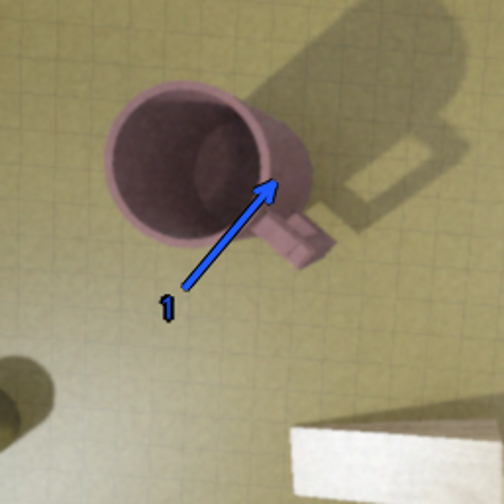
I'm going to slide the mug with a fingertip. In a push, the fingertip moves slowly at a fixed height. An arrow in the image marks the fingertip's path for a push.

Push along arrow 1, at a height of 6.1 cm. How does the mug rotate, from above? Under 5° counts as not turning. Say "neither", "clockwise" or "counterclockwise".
counterclockwise
